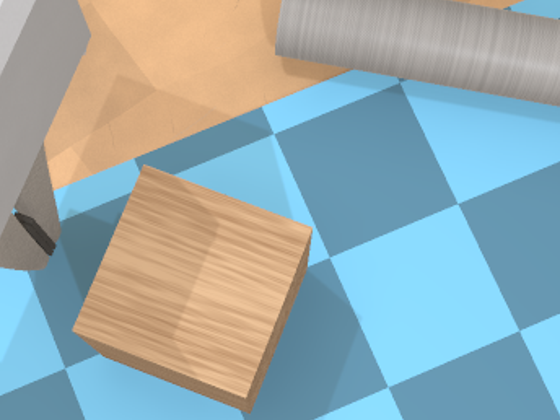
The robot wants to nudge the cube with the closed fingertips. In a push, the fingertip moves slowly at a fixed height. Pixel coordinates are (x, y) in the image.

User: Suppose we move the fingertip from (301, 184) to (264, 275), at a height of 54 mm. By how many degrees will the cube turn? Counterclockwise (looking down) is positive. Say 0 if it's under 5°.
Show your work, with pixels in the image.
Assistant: In the image, it goes mostly down.
The center of mass is at (200, 297). Projected to the push's height, it's at (195, 284).
The push's line passes right of the center of mass.
Pushing down, right of the center of mass, turns it clockwise.
Answer: -26
